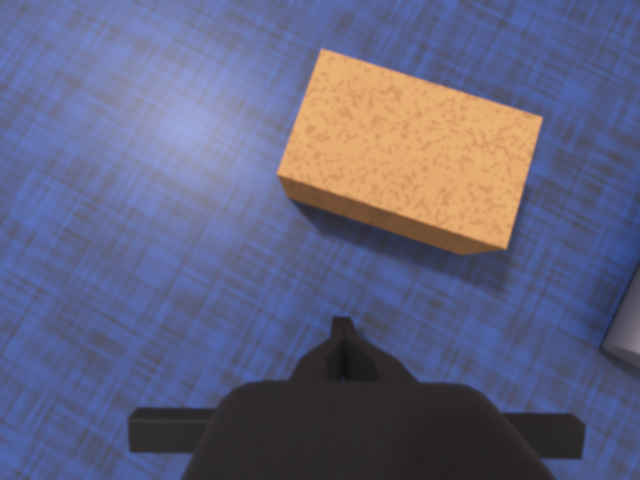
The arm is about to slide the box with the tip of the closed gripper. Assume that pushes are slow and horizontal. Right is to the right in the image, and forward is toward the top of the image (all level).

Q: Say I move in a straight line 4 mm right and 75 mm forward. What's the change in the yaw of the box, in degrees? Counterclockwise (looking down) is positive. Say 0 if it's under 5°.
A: -21

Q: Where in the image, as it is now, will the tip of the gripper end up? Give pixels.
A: (347, 181)

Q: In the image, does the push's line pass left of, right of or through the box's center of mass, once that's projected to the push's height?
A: Left of it

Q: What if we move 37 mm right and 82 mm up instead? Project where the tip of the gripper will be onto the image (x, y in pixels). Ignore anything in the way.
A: (533, 408)

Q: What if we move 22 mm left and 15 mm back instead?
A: (294, 368)
